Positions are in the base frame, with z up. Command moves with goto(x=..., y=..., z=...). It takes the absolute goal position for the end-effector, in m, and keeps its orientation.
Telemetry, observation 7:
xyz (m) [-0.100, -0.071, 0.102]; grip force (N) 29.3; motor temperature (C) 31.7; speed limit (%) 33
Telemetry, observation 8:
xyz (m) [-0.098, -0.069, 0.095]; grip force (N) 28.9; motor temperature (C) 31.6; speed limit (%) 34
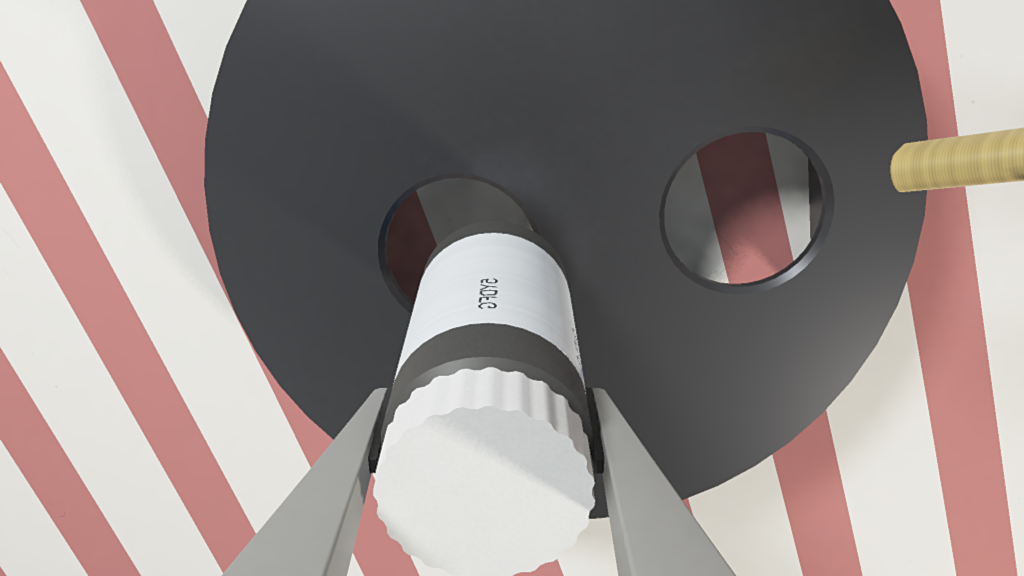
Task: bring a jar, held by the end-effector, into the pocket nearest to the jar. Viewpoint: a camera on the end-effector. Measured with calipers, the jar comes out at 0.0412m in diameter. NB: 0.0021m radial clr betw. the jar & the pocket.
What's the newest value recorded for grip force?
28.9 N
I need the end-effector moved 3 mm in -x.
goto(x=-0.101, y=-0.069, z=0.095)
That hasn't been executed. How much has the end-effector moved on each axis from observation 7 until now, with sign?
[0.002, 0.002, -0.007]
